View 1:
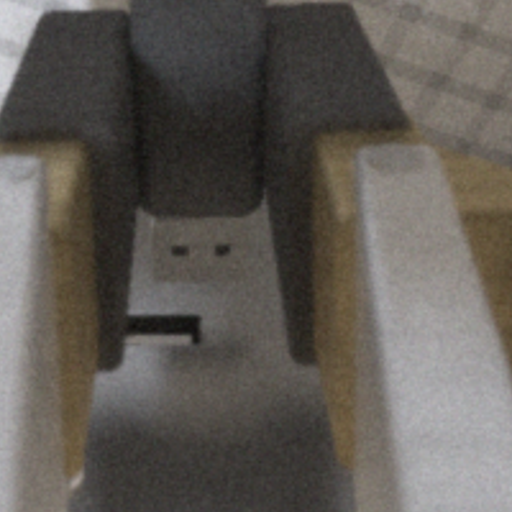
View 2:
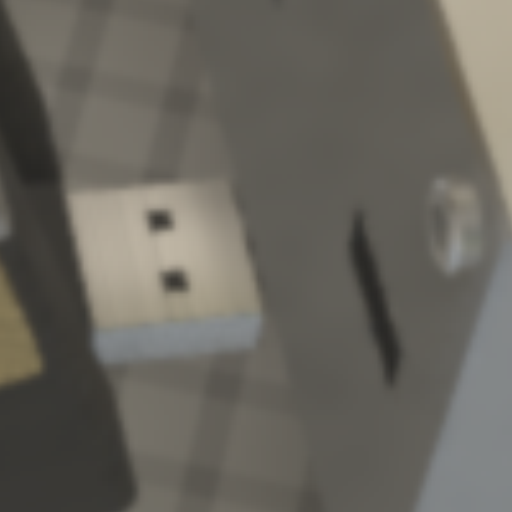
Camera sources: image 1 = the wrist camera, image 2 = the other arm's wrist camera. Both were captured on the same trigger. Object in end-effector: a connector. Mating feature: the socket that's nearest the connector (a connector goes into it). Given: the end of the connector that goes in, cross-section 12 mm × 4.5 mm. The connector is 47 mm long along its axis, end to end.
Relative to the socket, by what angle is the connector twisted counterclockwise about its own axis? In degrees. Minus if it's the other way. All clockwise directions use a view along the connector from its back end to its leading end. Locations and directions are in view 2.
2
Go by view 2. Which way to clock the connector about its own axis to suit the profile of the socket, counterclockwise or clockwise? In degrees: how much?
clockwise, 2°
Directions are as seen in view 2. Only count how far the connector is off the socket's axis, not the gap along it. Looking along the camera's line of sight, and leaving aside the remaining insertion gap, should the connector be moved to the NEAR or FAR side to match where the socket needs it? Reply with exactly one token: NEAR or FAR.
NEAR
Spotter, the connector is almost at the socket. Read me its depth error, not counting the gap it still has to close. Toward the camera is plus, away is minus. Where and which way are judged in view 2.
-6.0 mm
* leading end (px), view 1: [201, 270]
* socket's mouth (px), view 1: [153, 330]
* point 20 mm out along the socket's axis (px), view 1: [145, 212]
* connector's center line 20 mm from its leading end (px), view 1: [200, 147]
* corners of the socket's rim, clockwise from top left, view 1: [106, 315], [201, 315], [201, 345], [103, 345]
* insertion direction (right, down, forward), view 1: [0.02, 0.86, 0.50]
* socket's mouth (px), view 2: [375, 298]
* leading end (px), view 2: [244, 261]
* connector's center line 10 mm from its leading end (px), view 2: [103, 277]
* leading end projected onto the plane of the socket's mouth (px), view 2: [347, 249]
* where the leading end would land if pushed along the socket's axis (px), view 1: [202, 312]
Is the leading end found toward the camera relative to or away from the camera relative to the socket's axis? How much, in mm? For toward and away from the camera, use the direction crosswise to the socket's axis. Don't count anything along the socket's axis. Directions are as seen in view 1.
away, 2.5 mm
